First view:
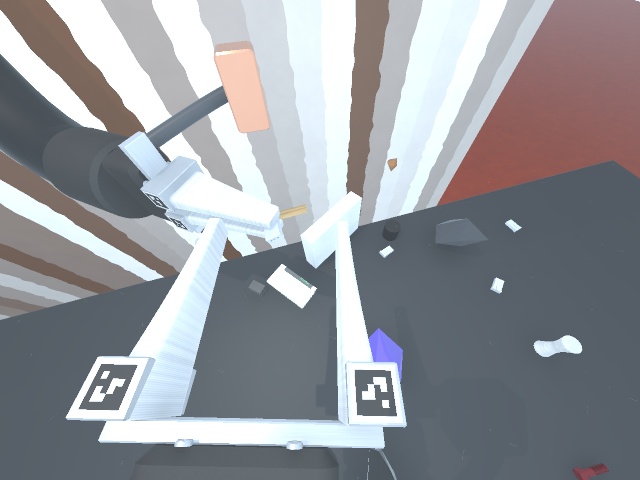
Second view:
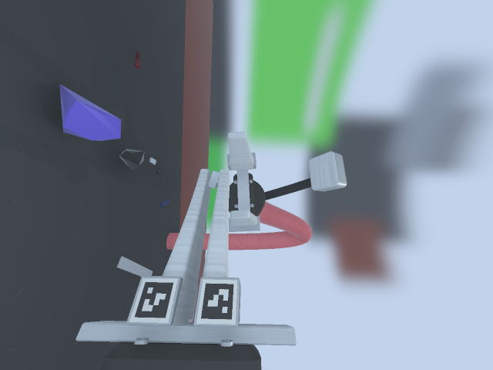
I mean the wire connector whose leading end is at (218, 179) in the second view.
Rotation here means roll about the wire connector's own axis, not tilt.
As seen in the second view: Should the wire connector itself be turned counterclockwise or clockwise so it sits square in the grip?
counterclockwise
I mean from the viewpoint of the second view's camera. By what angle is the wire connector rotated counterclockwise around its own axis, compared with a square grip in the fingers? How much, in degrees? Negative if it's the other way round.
-18
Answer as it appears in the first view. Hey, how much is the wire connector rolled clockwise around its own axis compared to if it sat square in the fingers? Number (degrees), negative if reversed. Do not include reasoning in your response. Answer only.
-18
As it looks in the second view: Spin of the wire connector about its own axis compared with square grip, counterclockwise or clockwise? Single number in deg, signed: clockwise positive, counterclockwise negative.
18
